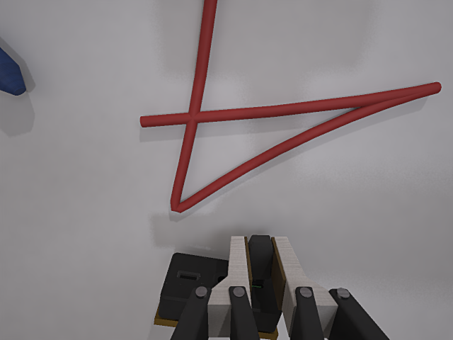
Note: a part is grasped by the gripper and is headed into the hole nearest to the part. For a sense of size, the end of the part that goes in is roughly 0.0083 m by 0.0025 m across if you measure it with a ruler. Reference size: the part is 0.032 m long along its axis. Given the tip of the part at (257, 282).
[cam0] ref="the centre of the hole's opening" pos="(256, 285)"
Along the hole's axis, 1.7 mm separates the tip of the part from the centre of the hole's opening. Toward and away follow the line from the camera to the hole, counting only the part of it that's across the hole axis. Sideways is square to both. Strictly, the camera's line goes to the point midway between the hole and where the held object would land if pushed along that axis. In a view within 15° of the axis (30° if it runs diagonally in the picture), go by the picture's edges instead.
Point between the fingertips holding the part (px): (257, 250)
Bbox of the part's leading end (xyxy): [250, 281, 264, 284]
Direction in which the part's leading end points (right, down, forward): [-0.01, 0.92, 0.39]
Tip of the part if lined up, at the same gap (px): (256, 283)
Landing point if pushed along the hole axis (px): (256, 285)
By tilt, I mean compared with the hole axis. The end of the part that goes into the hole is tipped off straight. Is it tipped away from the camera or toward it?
away
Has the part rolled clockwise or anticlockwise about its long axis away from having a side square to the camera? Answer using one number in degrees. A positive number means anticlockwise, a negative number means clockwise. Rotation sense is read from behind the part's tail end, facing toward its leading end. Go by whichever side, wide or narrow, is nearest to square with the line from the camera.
11.4
